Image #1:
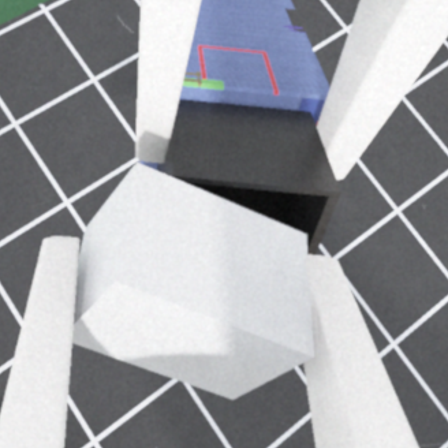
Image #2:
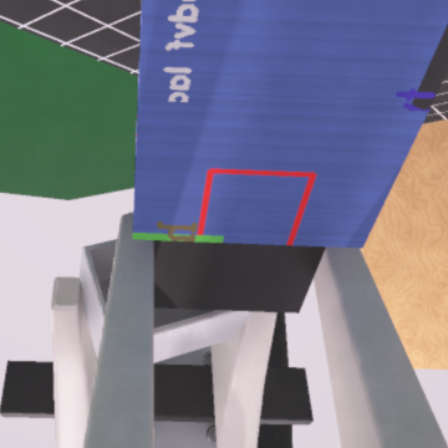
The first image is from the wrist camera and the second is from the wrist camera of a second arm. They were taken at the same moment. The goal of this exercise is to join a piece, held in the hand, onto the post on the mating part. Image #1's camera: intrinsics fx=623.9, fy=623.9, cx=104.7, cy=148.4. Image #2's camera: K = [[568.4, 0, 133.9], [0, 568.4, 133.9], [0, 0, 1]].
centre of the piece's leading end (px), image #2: (170, 274)
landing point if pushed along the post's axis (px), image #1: (190, 219)

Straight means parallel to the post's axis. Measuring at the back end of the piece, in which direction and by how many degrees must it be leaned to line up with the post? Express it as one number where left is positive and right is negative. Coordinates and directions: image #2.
-8°

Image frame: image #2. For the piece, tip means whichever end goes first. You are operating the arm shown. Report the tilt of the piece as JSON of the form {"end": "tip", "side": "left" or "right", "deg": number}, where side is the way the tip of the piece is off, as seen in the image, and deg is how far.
{"end": "tip", "side": "right", "deg": 8}
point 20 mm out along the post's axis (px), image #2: (207, 326)
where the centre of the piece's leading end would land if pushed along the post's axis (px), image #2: (171, 266)
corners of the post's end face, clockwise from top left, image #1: (173, 175), (341, 192), (310, 266), (158, 251)
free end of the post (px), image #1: (245, 223)
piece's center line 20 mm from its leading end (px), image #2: (154, 312)
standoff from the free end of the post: 2.5 mm

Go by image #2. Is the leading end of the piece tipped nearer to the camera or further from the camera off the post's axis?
nearer

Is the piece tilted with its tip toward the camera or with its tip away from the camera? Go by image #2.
It's tilted 9° with its tip toward the camera.
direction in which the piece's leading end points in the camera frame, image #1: [0.16, -0.72, 0.67]

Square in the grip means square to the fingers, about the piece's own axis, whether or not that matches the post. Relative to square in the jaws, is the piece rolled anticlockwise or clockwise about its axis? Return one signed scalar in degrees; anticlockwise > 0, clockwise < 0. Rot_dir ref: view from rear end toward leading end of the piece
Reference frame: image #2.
-19
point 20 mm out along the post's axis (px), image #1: (263, 324)
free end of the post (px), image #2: (219, 269)

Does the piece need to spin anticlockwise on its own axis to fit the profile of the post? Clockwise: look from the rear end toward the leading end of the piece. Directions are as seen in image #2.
yes
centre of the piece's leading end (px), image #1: (191, 229)
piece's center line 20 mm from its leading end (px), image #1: (181, 346)
